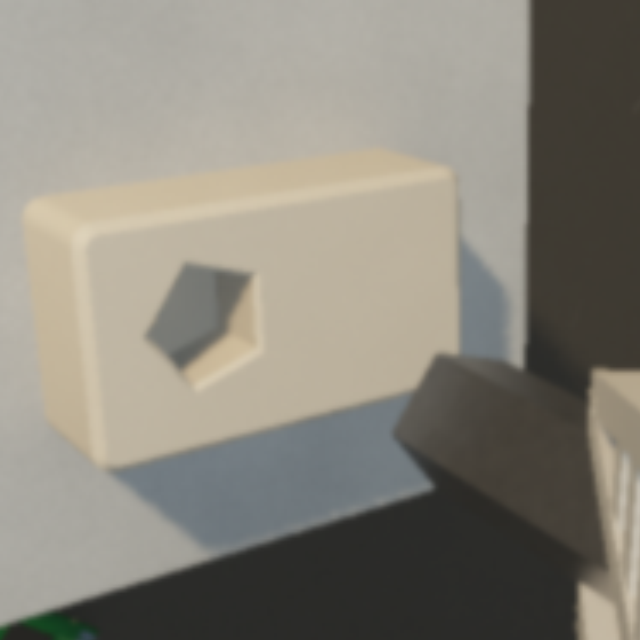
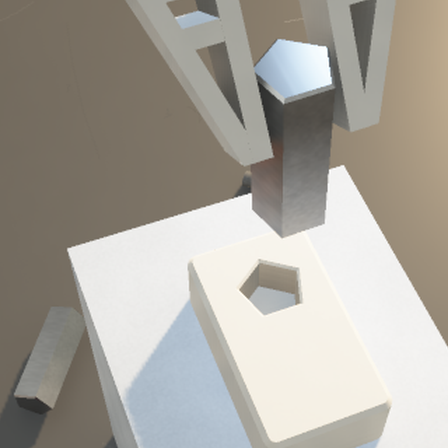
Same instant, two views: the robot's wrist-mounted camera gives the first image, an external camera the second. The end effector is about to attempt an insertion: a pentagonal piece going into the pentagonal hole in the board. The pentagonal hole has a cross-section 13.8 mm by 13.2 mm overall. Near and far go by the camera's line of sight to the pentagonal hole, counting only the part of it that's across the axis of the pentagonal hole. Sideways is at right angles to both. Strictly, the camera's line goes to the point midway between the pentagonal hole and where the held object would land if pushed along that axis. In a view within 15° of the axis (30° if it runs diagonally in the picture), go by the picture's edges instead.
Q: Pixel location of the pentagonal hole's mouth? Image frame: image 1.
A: (210, 324)

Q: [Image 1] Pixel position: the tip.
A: (451, 413)

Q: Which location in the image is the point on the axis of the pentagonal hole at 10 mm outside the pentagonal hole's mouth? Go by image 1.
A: (252, 348)

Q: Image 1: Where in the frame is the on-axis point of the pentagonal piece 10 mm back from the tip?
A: (518, 452)

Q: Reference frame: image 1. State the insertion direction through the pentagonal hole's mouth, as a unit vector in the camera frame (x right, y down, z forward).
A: [-0.58, -0.27, 0.77]

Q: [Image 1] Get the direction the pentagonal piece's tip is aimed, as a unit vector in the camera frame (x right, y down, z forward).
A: [-0.58, -0.31, 0.76]

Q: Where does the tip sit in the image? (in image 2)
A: (290, 209)

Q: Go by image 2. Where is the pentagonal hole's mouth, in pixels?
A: (271, 287)

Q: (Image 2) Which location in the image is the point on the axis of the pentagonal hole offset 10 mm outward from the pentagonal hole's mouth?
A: (273, 261)

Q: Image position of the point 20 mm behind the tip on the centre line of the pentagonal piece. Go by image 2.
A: (292, 137)

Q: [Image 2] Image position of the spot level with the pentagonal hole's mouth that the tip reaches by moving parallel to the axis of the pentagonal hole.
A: (282, 311)

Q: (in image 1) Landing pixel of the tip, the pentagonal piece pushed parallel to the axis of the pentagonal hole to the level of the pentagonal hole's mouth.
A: (263, 315)

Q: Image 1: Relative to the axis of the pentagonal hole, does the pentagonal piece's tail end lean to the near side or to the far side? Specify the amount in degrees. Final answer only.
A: 1.4° to the far side

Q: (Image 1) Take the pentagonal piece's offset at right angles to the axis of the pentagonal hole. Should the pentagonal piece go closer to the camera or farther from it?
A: Closer

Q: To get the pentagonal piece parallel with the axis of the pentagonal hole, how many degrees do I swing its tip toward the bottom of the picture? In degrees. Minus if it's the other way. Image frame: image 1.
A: +1.7

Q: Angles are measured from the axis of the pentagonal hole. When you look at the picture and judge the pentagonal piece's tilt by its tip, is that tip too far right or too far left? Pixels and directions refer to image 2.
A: The tip is too far right.

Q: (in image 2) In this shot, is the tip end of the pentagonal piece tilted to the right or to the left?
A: It's tilted to the right.

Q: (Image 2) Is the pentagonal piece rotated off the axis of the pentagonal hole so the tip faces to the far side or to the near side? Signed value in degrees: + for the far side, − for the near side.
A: +1.1
